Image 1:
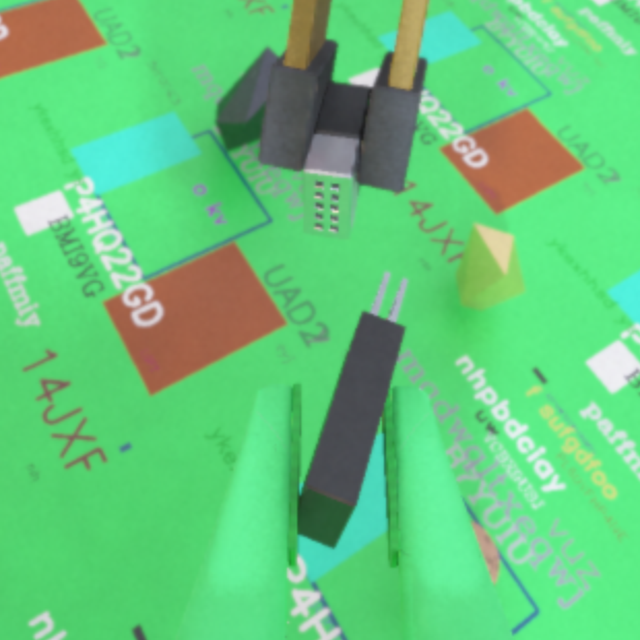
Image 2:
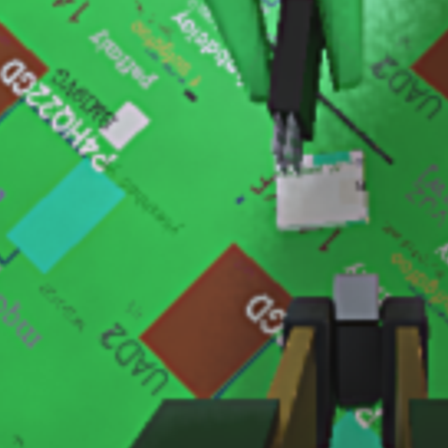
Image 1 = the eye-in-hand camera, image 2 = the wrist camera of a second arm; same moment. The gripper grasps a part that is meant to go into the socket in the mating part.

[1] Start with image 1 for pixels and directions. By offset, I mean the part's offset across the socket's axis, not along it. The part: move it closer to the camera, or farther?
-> Farther
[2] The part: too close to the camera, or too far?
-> Too close
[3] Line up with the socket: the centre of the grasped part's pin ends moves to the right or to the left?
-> left
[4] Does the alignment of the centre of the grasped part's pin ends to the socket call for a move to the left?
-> yes
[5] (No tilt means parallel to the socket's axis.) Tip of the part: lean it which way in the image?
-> Left
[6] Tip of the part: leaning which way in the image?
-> Right
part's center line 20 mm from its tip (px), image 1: (348,426)
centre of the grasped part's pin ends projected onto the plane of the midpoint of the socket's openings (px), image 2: (287,275)
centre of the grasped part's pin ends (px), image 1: (388,296)
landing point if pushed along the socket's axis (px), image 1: (404,190)
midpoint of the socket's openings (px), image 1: (326,207)
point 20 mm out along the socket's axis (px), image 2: (352,180)
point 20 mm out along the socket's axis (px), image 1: (303,306)
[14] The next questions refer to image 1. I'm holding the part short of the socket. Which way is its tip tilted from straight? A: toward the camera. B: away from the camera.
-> A
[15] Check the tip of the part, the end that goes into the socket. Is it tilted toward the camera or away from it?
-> Toward the camera
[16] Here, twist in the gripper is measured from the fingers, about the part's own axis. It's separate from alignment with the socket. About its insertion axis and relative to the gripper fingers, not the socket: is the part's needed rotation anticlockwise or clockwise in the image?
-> anticlockwise
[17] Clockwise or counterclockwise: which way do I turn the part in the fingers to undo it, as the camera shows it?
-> counterclockwise
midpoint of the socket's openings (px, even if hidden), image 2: (354,281)
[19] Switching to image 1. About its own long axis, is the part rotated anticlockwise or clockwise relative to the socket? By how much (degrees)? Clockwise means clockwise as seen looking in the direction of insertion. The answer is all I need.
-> 10° clockwise
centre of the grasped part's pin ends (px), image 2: (286,165)
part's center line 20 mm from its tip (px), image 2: (297,66)
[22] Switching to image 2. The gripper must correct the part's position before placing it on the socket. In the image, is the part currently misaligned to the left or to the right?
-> To the left
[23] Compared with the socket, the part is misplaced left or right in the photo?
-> Left
